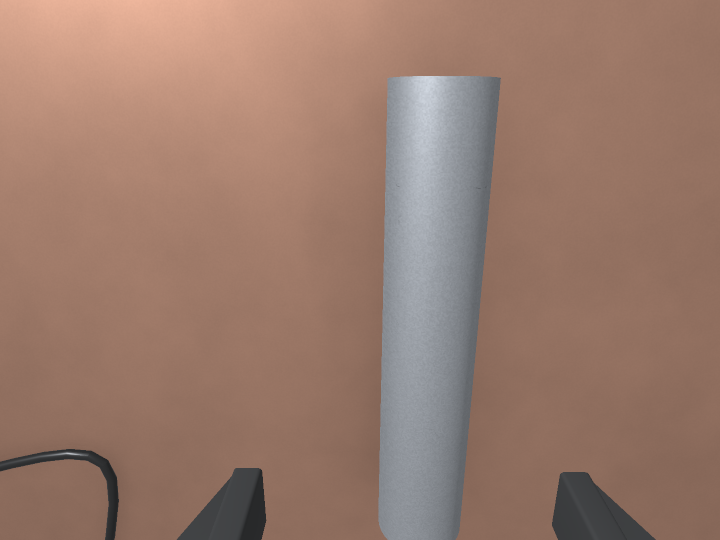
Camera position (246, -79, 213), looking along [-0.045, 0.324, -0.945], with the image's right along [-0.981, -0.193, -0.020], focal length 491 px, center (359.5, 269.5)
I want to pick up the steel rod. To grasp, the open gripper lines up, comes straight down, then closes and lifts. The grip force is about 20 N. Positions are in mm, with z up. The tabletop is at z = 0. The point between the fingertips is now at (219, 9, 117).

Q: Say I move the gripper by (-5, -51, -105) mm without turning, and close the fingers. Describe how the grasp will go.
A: It swings in the fingers, since they grip too far from its center of mass.

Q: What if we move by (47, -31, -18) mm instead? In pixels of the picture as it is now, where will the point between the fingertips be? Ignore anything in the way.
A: (253, 318)

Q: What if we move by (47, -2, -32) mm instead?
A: (251, 383)

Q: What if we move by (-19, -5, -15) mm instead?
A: (478, 451)

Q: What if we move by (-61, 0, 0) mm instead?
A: (648, 538)

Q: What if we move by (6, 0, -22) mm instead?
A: (384, 435)

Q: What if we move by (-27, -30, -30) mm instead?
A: (516, 350)

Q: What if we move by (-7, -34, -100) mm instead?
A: (427, 252)

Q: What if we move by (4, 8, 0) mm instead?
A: (387, 518)
